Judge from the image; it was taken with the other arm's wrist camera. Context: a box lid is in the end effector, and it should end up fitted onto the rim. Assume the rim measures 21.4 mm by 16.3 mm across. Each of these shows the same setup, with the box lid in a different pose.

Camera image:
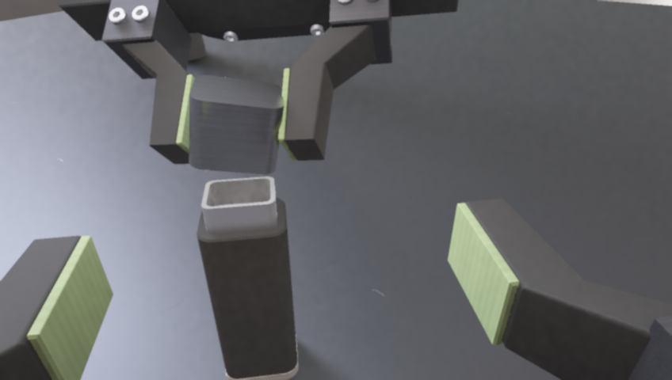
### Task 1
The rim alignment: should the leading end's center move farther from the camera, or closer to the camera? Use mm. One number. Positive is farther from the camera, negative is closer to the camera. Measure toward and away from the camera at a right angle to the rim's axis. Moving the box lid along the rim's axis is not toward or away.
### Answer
-4.6
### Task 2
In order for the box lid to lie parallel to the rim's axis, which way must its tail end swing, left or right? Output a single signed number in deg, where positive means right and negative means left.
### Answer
-10
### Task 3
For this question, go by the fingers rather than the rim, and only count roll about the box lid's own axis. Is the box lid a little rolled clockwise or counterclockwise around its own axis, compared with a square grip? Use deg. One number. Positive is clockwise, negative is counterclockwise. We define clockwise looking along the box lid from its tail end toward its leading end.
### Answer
-16
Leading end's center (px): [234, 156]
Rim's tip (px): [239, 191]
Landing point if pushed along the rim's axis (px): [238, 184]
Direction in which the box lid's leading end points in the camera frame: [-0.18, 0.84, 0.52]
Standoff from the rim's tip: 10.0 mm

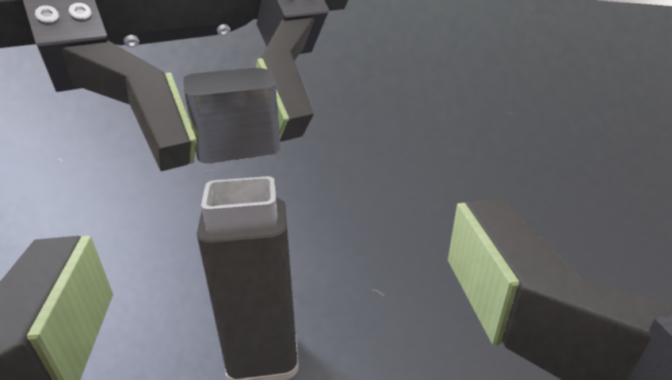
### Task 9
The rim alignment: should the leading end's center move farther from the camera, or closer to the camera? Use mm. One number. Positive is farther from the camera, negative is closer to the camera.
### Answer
-9.1
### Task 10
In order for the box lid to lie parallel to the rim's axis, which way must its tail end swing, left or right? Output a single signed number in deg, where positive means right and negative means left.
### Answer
0
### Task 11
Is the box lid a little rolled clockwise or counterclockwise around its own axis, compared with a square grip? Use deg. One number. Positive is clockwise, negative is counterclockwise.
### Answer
14
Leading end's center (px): [237, 145]
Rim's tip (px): [239, 191]
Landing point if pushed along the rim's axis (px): [242, 176]
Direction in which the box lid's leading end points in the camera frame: [0.00, 0.85, 0.53]
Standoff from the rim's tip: 11.2 mm

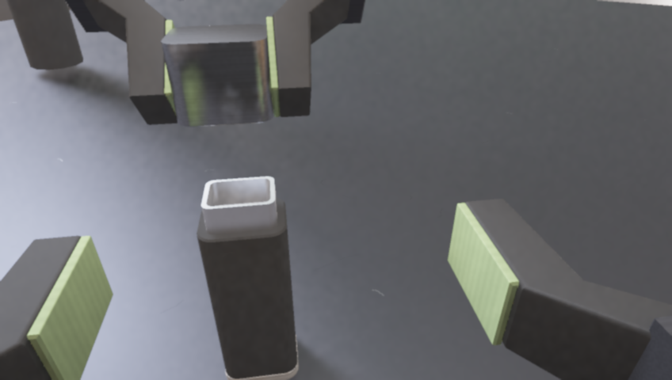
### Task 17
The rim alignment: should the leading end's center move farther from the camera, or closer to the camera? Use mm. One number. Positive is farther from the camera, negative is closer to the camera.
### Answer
0.0
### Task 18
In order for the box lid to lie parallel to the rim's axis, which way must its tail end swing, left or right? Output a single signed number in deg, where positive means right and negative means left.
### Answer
0
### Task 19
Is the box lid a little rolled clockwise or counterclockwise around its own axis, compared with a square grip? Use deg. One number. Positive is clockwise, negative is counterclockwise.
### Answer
0
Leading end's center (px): [228, 111]
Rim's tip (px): [239, 191]
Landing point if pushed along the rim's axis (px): [239, 191]
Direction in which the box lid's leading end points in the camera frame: [0.00, 0.85, 0.53]
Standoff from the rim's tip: 26.2 mm

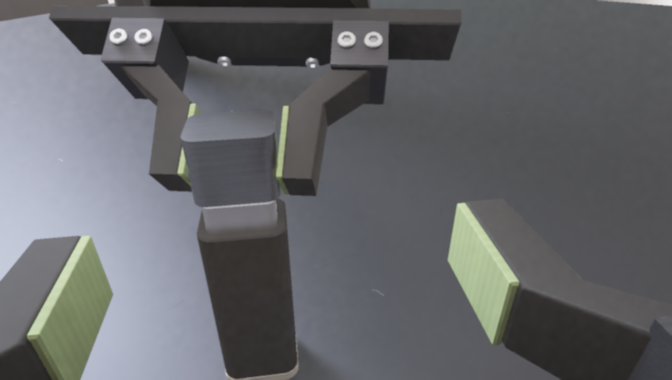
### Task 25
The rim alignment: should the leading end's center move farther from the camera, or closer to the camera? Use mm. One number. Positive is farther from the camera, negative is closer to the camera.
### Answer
0.4
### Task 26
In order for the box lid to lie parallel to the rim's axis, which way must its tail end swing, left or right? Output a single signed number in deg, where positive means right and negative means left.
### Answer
0
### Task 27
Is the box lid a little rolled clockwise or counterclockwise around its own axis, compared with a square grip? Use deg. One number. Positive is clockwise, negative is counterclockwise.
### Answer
-12
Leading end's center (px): [238, 187]
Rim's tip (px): [239, 191]
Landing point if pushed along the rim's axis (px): [239, 192]
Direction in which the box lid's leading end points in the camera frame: [0.01, 0.85, 0.53]
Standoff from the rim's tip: 1.7 mm

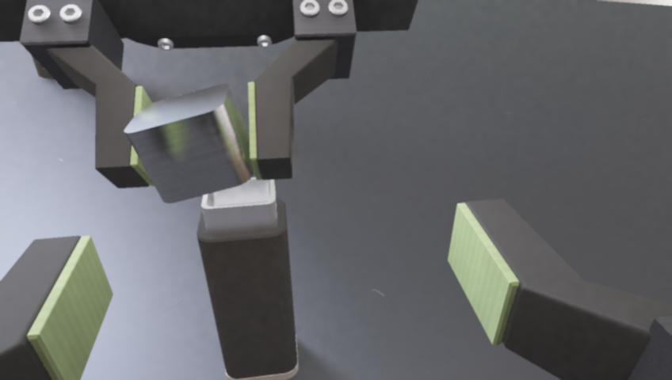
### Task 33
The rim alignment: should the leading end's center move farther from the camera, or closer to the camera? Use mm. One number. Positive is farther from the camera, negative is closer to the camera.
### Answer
8.5
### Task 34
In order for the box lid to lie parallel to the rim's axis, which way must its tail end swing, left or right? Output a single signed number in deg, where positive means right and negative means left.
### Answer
13
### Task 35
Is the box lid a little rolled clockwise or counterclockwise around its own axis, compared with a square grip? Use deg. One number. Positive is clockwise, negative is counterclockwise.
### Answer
1
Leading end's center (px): [211, 176]
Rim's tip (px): [239, 191]
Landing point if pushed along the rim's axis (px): [217, 210]
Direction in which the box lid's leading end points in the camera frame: [0.24, 0.82, 0.53]
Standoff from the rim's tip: 11.4 mm

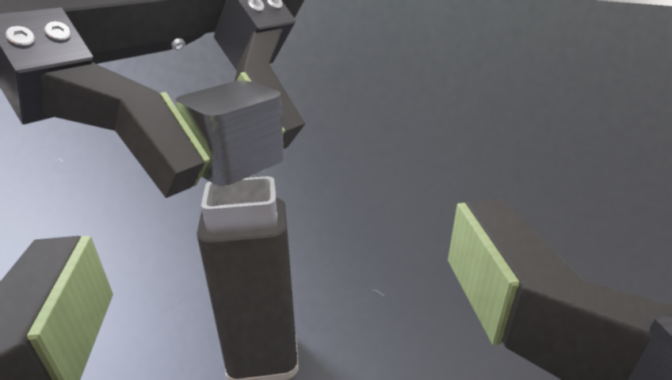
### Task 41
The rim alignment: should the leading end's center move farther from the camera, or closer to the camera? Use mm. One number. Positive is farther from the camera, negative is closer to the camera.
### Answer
-2.5
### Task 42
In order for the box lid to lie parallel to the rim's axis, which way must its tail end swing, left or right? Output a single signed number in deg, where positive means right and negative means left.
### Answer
-1
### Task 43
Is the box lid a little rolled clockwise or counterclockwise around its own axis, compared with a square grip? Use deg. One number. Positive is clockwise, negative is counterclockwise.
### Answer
0
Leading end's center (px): [236, 162]
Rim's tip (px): [239, 191]
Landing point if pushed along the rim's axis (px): [240, 187]
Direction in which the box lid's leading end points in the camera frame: [-0.02, 0.85, 0.52]
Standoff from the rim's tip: 8.8 mm
